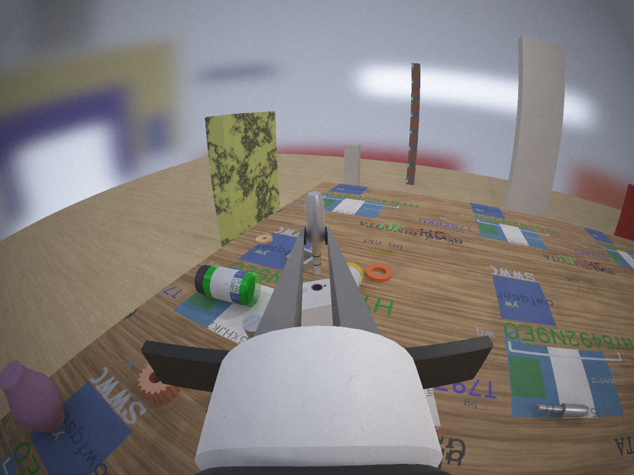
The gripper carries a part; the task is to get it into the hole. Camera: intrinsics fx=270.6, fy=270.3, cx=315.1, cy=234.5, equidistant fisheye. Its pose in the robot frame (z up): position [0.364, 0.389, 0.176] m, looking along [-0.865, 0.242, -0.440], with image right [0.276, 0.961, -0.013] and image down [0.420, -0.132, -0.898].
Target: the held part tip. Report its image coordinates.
(317, 273)
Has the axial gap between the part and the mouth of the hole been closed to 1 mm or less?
No
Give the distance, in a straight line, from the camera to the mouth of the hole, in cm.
20.8 cm
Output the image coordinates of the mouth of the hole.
(317, 287)
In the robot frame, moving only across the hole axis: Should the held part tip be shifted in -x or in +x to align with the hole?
+x
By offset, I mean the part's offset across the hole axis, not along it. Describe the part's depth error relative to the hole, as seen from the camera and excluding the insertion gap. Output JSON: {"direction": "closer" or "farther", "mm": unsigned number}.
{"direction": "farther", "mm": 3.6}
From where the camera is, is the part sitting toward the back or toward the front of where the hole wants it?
back
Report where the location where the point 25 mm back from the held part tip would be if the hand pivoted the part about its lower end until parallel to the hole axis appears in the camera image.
(317, 243)
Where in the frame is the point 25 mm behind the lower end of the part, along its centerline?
(316, 244)
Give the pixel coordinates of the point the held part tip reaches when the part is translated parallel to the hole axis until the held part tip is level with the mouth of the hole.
(317, 284)
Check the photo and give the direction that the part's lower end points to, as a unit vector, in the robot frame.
[-0.04, 0.04, -1.00]
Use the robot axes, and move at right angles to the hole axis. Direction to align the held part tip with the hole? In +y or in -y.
-y
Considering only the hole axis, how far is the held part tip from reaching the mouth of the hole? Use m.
0.0108 m
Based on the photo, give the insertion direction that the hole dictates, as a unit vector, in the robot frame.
[0.00, 0.00, -1.00]
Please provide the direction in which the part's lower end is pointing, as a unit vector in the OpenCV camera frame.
[0.04, 0.87, 0.49]
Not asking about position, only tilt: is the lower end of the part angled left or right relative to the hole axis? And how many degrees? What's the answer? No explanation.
Right, 1°
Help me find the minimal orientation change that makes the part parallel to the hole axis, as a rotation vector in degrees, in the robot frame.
[-2, -3, 0]
